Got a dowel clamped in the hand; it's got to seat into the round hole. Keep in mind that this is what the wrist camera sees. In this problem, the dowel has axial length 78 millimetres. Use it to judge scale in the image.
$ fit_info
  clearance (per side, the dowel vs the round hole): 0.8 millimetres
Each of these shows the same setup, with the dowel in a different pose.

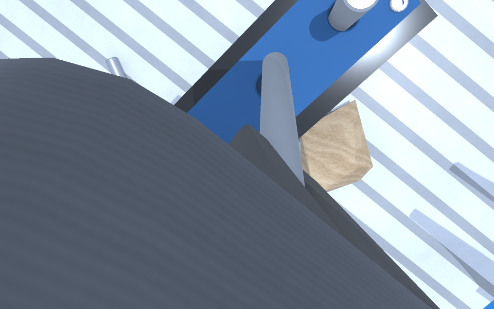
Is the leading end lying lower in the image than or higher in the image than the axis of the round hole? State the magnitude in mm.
8 mm higher
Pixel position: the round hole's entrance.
(269, 86)

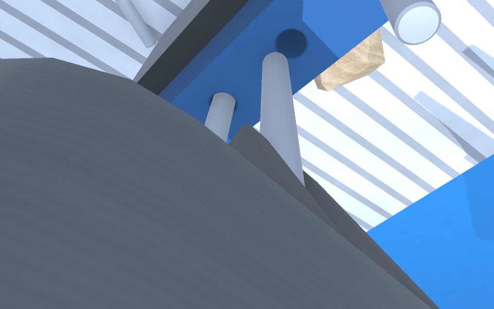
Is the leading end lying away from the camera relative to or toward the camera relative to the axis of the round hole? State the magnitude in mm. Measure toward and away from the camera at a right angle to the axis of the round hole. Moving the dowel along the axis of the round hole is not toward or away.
7 mm away
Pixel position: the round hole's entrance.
(291, 45)

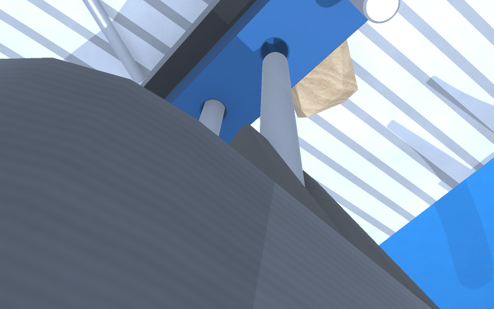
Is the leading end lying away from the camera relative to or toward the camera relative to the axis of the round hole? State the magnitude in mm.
0 mm
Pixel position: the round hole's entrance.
(274, 52)

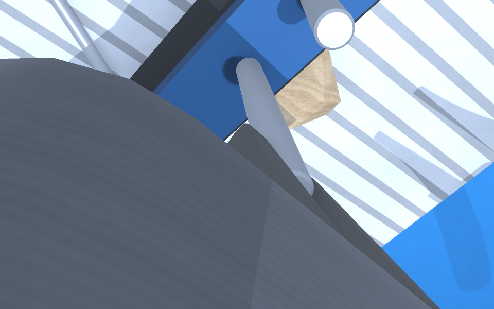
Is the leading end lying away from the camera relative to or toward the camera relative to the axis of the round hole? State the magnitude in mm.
2 mm toward
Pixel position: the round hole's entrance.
(237, 71)

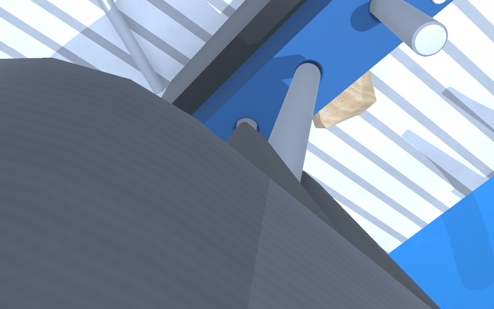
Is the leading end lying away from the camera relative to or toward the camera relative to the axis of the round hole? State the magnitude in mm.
6 mm toward
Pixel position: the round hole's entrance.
(308, 73)

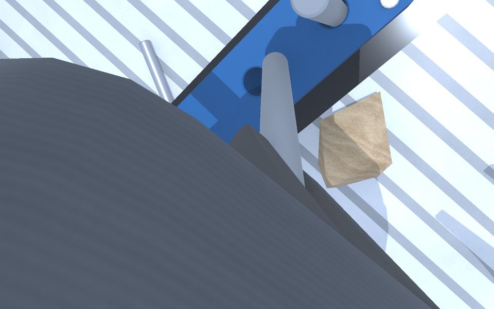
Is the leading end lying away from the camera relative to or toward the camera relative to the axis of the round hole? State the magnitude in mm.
10 mm toward
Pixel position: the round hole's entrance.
(256, 81)

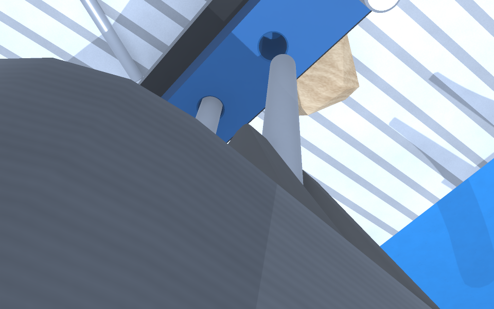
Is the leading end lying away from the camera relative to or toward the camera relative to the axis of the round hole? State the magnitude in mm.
4 mm away
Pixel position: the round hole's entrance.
(272, 47)

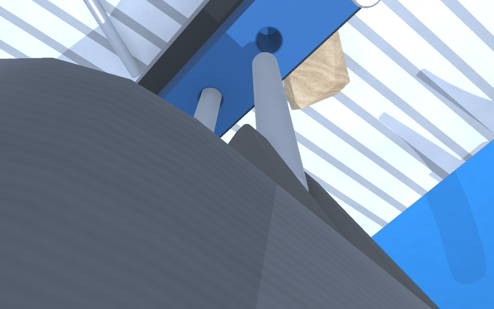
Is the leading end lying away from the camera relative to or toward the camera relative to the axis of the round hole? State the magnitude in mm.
2 mm away
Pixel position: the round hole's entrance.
(268, 41)
